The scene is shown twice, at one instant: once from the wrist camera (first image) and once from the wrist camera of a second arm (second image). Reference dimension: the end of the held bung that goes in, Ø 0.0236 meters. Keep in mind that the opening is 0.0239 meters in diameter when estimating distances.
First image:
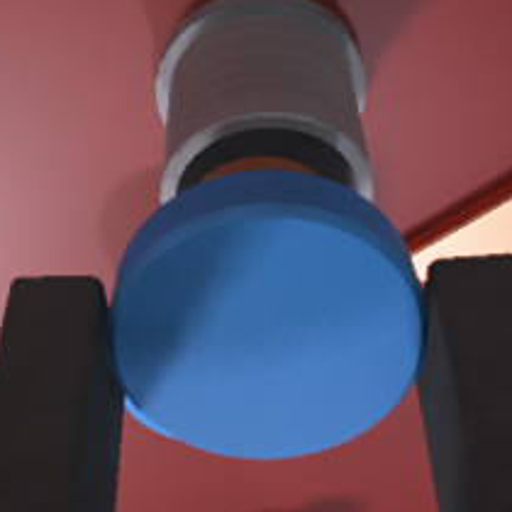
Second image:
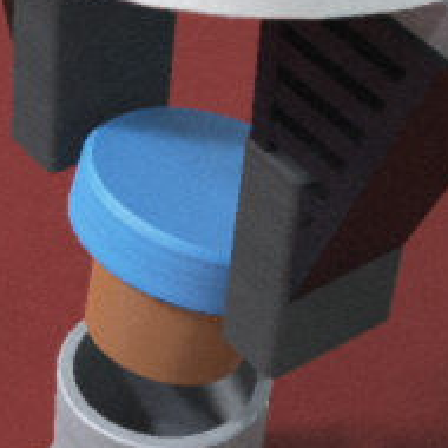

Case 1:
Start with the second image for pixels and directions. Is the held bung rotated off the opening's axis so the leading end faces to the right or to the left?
left

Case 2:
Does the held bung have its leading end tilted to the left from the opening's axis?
yes

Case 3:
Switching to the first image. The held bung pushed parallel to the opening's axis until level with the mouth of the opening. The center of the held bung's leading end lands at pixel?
(260, 200)

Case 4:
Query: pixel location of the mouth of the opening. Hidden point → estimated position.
(267, 200)

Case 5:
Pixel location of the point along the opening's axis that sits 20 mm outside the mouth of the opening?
(274, 319)

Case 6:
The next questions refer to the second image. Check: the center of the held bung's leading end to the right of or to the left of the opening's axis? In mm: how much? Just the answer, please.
left, 0.5 mm

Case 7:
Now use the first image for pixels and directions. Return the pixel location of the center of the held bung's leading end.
(262, 232)

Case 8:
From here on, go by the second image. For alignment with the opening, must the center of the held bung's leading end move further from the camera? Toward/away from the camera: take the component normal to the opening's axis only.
no

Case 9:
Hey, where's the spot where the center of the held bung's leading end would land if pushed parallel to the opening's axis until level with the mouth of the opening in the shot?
(161, 364)

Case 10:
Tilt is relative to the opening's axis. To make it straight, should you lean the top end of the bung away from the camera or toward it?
toward

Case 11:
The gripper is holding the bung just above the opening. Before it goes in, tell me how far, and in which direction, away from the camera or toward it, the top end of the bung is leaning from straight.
9.1 degrees, away from the camera

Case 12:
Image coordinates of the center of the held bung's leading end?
(164, 332)

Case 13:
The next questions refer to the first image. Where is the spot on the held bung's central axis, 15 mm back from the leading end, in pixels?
(266, 301)

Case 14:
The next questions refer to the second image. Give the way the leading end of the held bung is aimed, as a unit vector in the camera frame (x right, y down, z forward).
[-0.23, 0.75, 0.63]

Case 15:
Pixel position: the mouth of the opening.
(164, 369)

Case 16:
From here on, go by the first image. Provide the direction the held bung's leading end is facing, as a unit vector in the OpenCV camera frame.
[-0.01, -0.41, 0.91]

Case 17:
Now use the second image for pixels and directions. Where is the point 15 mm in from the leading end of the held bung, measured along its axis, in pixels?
(195, 238)

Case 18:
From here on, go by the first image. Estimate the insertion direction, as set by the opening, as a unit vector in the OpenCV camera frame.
[-0.02, -0.62, 0.78]

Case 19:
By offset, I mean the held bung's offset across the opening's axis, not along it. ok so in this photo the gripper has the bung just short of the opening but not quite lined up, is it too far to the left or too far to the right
too far to the left

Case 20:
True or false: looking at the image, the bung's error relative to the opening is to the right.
False

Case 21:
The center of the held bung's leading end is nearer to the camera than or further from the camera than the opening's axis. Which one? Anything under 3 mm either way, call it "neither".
neither

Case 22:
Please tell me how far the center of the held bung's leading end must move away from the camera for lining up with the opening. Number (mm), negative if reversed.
0.1
